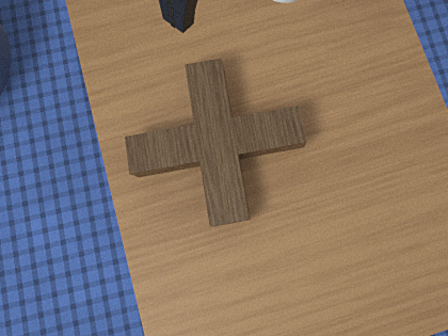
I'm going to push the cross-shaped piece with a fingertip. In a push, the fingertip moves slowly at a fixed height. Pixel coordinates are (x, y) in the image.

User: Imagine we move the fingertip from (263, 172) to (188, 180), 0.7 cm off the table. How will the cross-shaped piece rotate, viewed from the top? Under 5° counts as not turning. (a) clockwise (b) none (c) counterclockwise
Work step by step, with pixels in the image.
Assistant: In the image, it goes mostly left.
The center of mass is at (217, 142).
The push's line passes below the center of mass.
Pushing left, below the center of mass, turns it clockwise.
Answer: a
